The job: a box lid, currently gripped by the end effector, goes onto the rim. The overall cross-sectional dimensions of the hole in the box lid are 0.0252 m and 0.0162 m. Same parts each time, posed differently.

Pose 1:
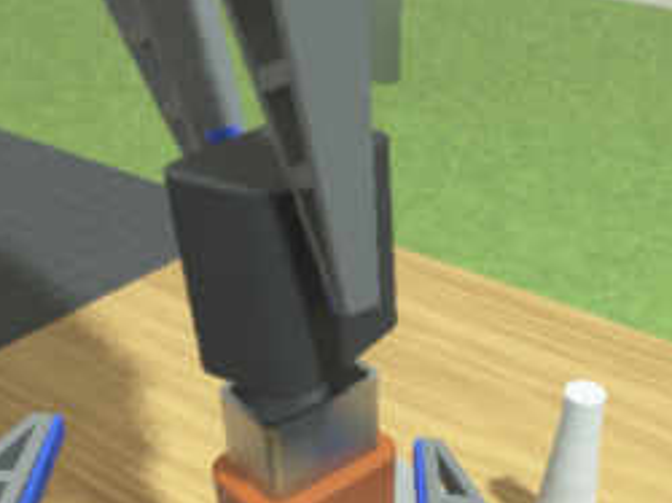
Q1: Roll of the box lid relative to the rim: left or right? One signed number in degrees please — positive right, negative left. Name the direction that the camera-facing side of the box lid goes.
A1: 16
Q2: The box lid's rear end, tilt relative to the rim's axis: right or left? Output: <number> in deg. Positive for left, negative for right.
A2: 2
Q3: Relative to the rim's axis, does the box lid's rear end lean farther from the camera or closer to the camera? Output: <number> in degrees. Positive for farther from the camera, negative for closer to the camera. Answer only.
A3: 4

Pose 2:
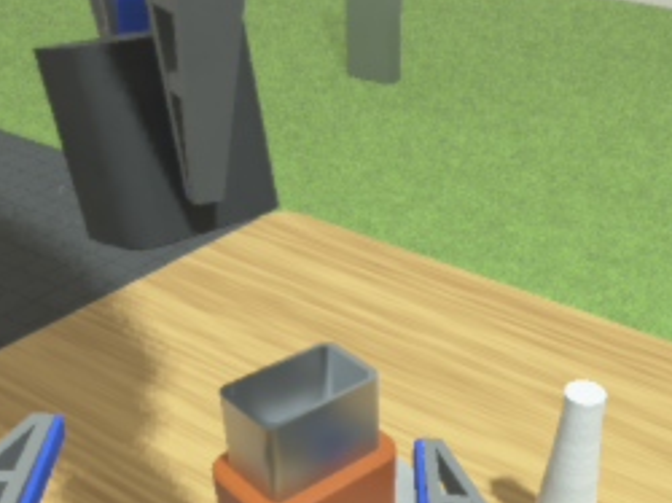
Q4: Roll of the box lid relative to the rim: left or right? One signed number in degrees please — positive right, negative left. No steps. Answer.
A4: 3
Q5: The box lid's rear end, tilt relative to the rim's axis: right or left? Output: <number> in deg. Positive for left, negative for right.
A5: 6
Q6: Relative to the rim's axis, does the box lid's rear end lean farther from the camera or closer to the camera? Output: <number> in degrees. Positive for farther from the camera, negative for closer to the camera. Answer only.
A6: 12

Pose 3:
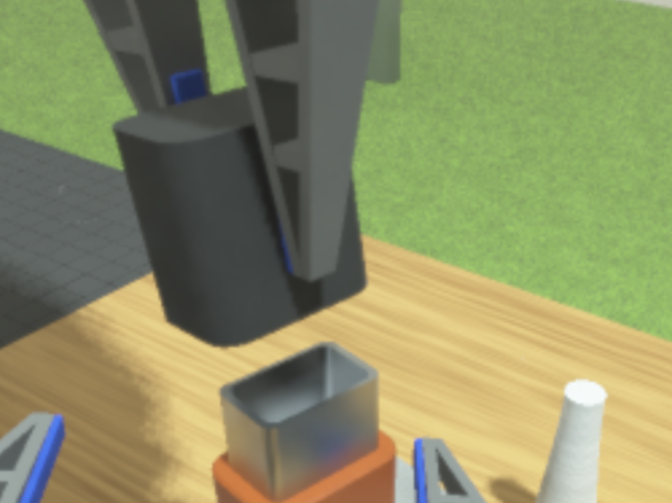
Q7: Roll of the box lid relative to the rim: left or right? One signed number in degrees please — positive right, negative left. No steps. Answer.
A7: 0
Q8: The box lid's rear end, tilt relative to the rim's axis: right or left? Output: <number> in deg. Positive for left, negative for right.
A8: 6
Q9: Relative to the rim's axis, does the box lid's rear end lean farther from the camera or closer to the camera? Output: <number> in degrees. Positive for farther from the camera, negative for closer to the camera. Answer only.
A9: 6

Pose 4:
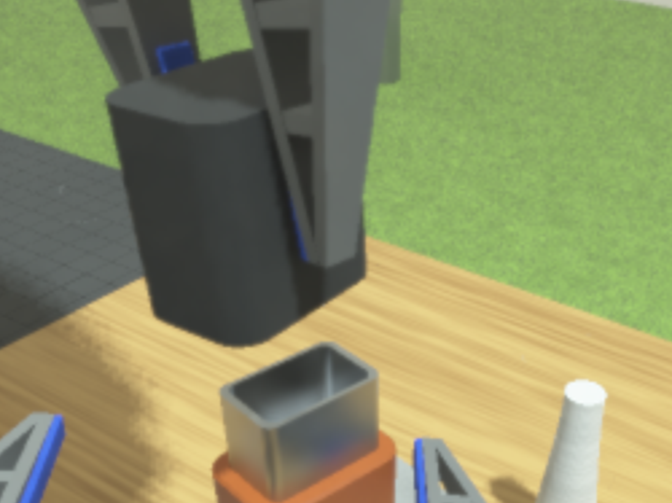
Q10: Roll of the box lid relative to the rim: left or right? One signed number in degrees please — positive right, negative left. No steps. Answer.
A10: 12
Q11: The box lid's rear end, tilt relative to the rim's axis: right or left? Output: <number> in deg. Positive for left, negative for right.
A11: 2
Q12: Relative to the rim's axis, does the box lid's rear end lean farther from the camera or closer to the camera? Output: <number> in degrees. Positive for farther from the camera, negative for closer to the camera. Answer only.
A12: 2

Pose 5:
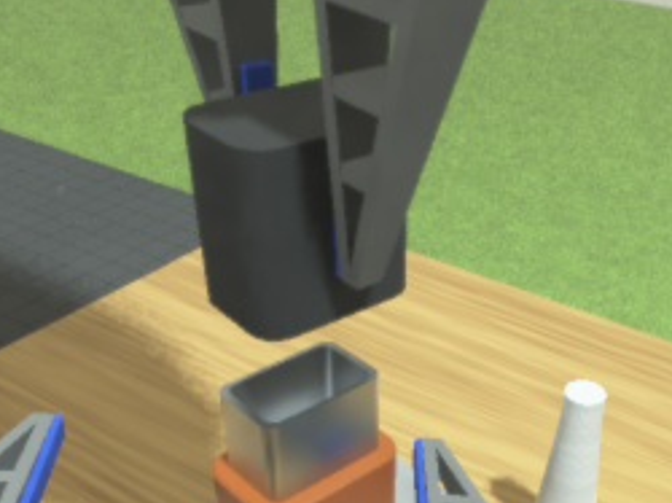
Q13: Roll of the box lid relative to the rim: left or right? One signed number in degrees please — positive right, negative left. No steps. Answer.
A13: -3
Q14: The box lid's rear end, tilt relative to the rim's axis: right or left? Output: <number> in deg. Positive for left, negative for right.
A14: 0
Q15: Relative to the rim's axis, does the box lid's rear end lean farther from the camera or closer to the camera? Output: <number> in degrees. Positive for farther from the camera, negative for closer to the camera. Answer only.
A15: 0

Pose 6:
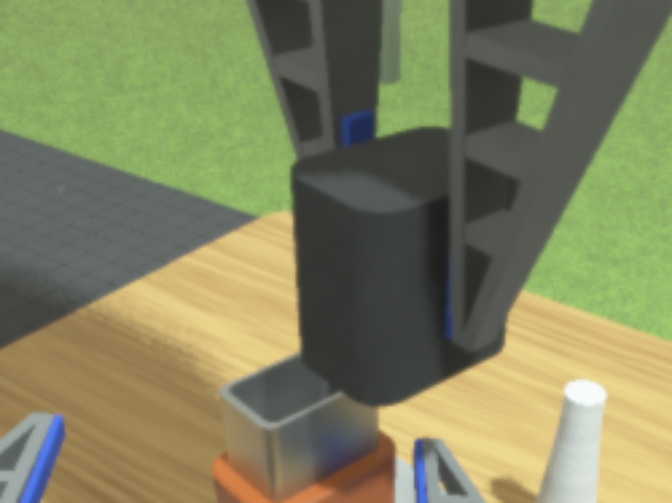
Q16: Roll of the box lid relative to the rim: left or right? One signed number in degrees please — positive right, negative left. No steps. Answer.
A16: -1
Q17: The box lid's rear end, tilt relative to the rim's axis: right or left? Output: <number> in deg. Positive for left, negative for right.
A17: -1
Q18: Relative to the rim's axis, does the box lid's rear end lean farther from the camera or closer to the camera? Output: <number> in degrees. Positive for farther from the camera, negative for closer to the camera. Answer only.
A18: 1

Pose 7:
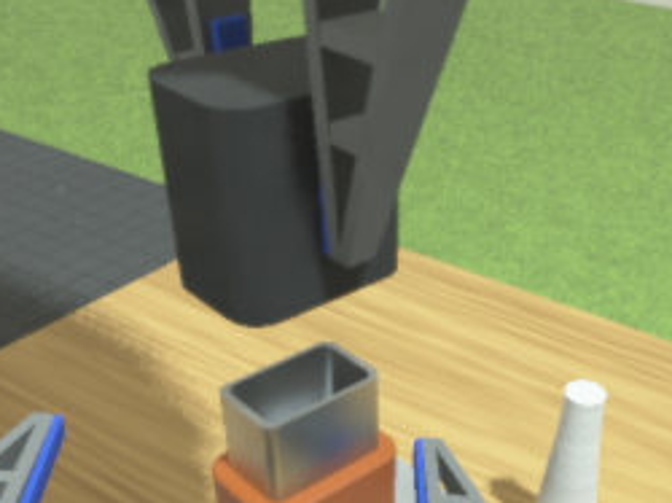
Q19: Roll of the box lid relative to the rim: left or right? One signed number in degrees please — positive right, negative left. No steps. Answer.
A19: 0
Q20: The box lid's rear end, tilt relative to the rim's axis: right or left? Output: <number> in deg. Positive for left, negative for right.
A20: 0
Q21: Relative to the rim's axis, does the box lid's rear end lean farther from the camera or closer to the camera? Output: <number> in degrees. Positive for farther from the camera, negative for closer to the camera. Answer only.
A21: 0
